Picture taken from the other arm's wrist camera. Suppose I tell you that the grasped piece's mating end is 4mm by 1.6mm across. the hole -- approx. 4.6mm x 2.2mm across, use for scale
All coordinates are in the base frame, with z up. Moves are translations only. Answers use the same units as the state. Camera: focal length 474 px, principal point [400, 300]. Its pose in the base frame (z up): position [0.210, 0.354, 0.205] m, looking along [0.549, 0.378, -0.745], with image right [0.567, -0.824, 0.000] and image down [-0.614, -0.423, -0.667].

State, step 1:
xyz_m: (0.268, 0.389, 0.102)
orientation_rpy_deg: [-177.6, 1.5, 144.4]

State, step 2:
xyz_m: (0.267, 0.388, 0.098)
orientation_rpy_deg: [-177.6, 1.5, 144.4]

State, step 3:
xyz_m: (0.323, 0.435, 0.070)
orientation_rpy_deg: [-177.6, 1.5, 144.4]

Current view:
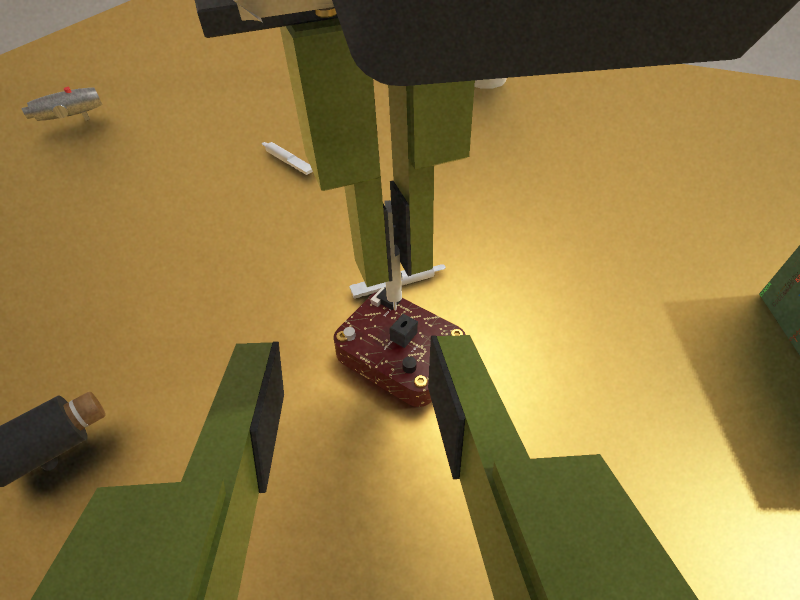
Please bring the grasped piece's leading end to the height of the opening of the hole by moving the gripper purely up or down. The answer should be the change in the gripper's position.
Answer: (0.000, 0.000, -0.008)
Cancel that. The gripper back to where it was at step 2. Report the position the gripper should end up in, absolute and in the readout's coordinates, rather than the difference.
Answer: (0.267, 0.388, 0.098)
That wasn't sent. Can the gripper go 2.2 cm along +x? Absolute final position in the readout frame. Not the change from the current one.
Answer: (0.345, 0.435, 0.070)
